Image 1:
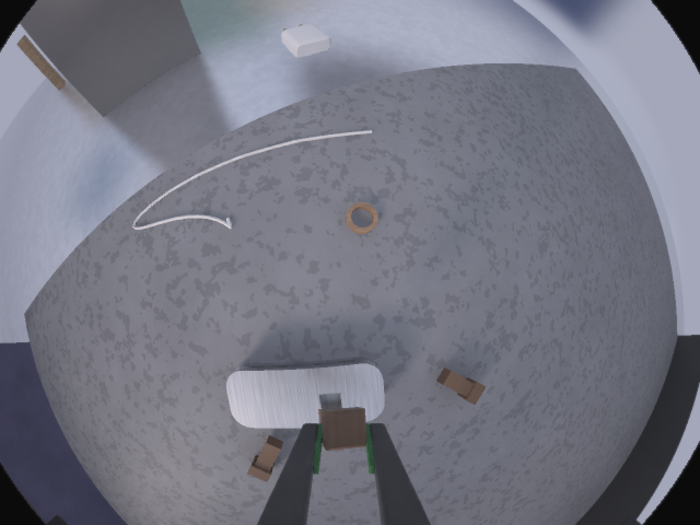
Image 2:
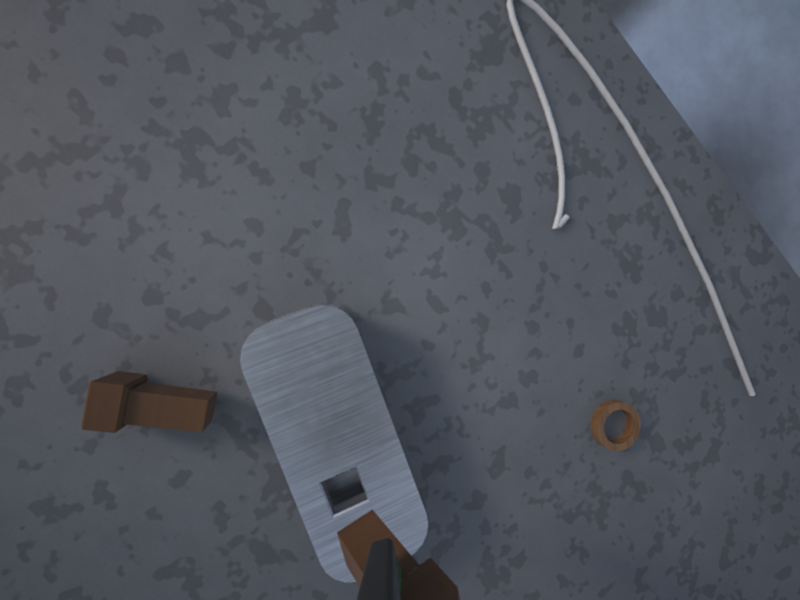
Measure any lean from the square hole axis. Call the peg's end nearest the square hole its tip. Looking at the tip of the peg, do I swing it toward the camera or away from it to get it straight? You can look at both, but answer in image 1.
Toward

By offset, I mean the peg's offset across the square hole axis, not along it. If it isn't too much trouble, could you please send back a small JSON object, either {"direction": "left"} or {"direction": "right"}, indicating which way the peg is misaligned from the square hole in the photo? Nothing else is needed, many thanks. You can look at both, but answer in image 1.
{"direction": "left"}

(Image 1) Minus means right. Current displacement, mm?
1.2 mm

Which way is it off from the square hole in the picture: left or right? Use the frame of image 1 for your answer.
Left

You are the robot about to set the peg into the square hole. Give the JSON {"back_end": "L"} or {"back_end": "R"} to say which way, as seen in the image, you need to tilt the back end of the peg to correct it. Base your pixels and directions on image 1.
{"back_end": "L"}

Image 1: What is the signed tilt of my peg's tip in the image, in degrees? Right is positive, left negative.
-10°

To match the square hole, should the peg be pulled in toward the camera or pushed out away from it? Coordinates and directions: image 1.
Pushed out

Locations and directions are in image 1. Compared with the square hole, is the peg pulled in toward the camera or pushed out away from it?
Pulled in

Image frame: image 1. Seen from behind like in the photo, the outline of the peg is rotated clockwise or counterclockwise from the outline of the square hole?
clockwise

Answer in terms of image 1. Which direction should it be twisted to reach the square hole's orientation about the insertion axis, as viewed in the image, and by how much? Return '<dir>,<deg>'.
counterclockwise,5
